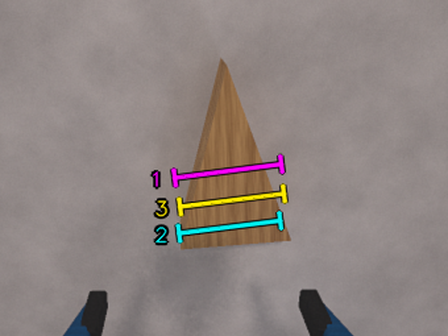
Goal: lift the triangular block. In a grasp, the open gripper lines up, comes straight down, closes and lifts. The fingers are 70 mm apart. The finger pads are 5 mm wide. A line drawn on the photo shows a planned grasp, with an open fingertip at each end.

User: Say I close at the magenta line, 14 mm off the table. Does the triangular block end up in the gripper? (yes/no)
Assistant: yes
